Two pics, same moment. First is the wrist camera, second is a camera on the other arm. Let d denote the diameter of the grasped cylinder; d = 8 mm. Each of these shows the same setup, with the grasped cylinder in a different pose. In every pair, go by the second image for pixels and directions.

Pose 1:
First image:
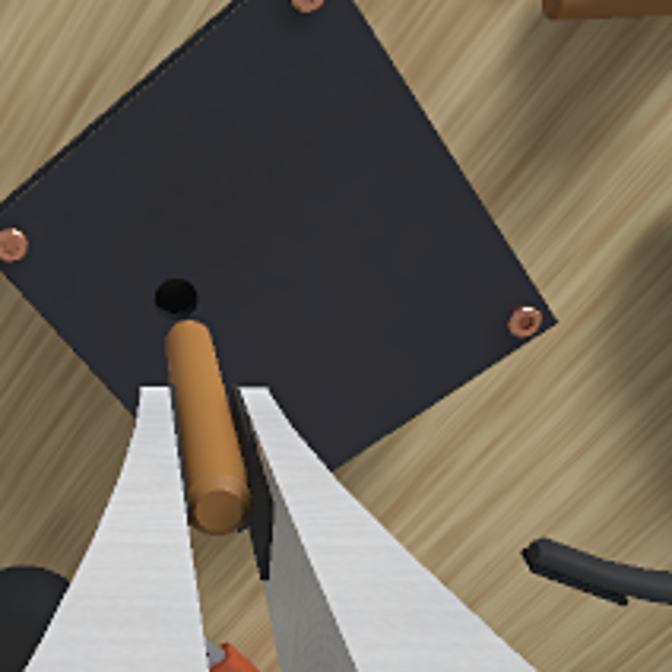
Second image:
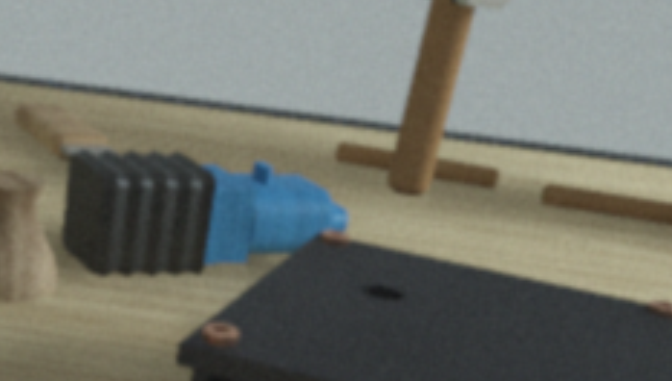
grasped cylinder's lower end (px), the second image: (405, 192)
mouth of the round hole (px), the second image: (382, 292)
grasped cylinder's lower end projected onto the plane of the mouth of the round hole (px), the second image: (383, 294)

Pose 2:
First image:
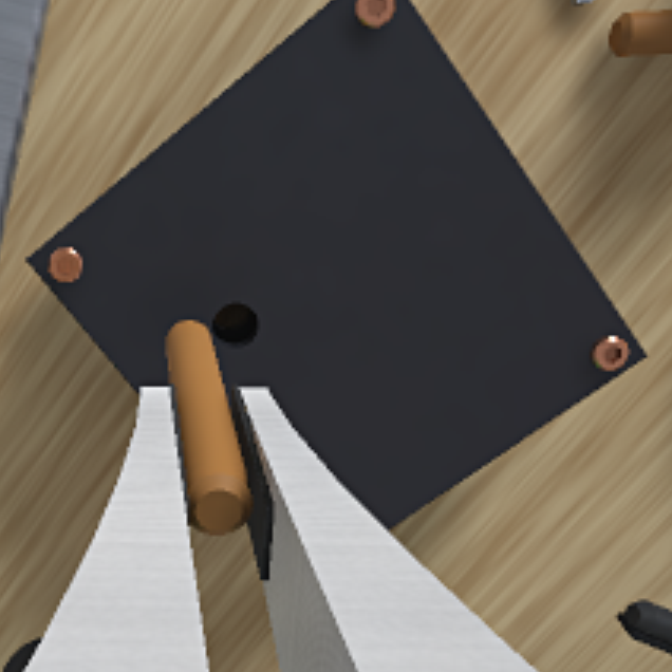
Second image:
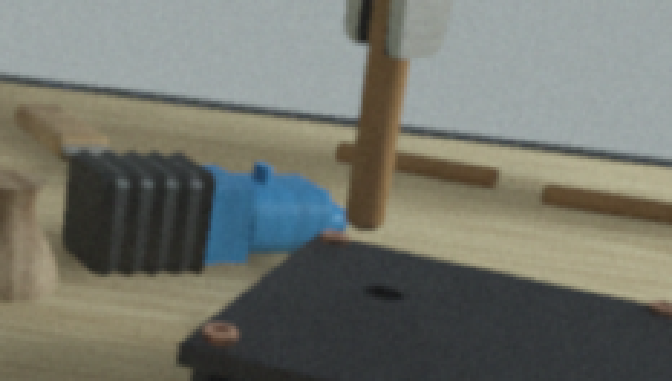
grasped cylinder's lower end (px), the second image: (363, 226)
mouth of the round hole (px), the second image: (382, 292)
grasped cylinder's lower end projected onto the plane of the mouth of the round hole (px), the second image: (353, 277)

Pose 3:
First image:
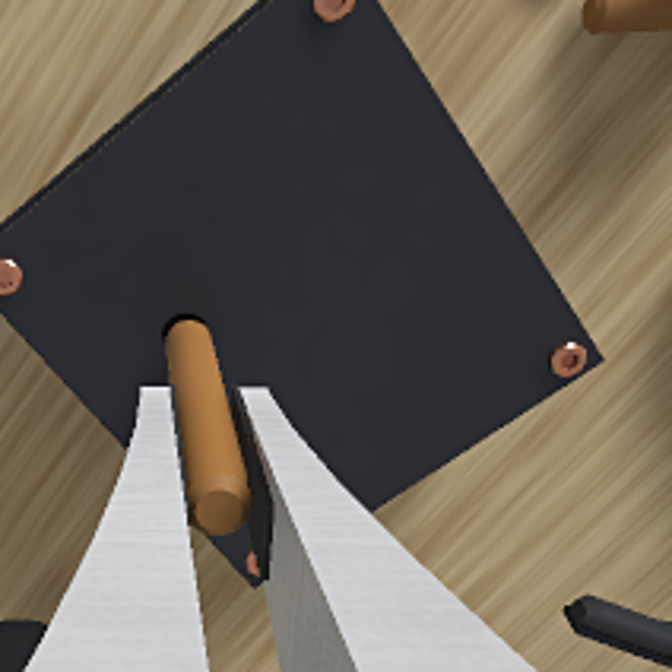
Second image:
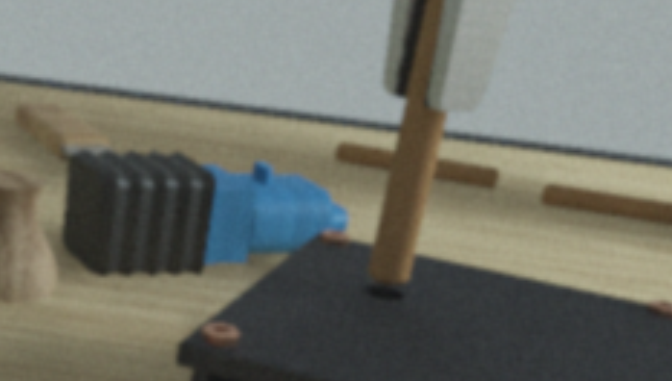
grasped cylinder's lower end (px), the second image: (386, 281)
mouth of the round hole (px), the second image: (382, 292)
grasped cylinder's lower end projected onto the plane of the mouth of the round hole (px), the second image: (384, 293)

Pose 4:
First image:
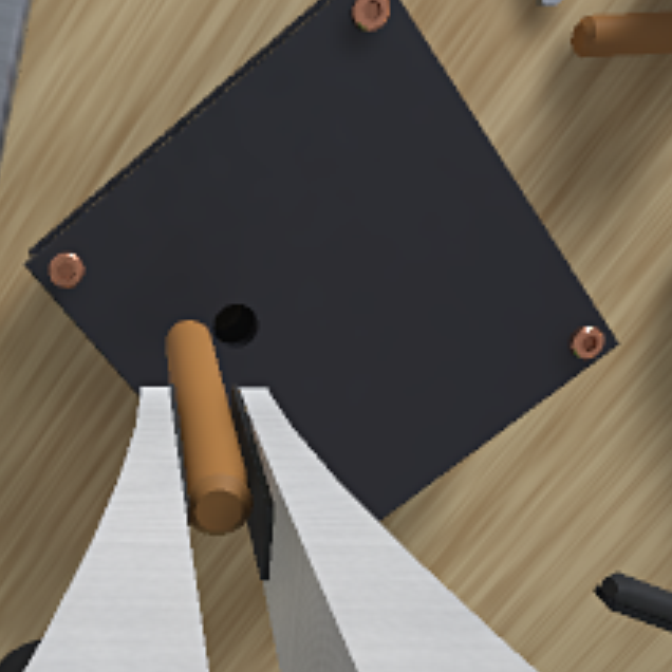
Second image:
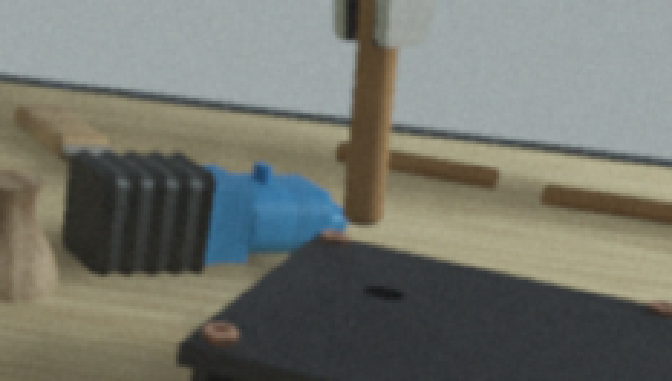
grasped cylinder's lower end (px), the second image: (362, 223)
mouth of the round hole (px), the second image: (382, 292)
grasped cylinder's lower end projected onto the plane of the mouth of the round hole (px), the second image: (351, 275)

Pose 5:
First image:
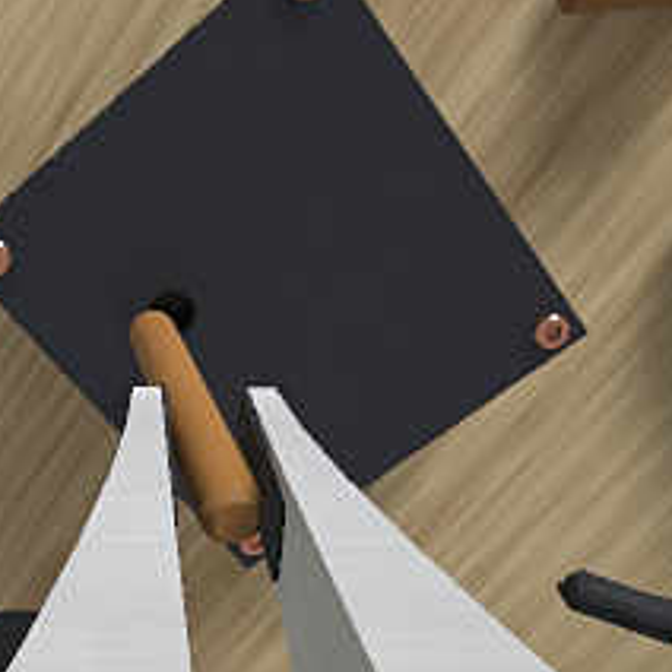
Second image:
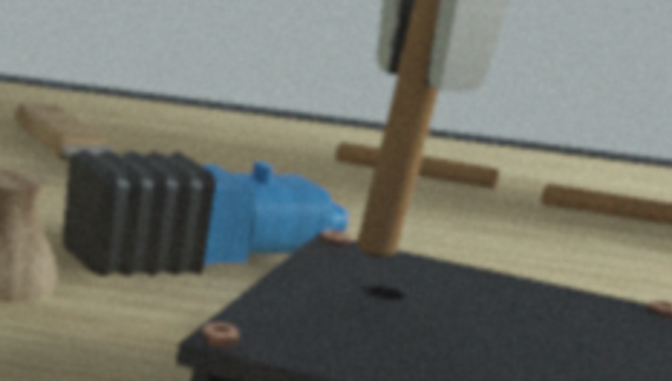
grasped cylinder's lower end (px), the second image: (375, 251)
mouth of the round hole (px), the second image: (382, 292)
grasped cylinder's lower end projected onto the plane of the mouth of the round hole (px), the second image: (367, 286)

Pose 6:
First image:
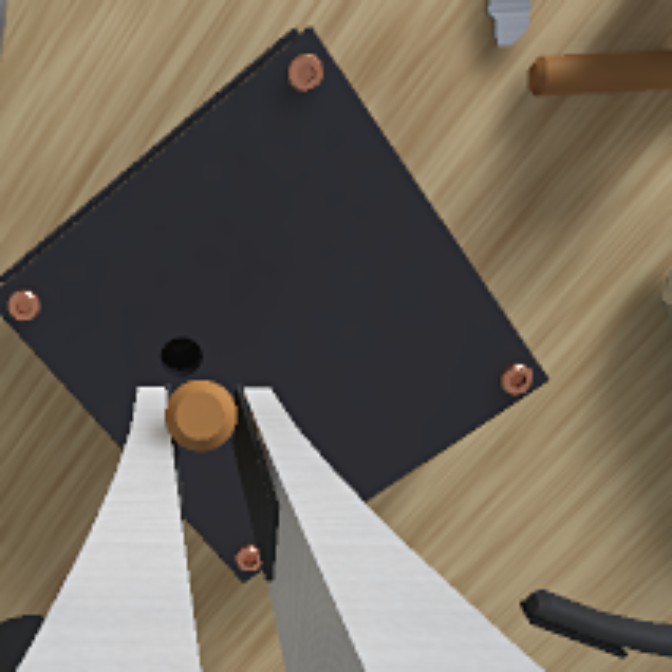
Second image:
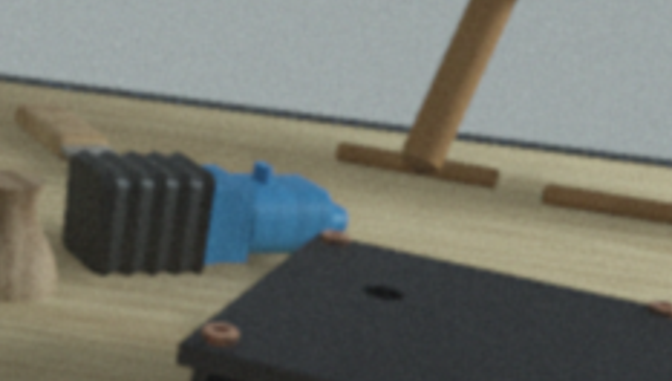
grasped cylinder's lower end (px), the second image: (416, 168)
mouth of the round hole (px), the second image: (382, 292)
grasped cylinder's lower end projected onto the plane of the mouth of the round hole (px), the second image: (387, 301)
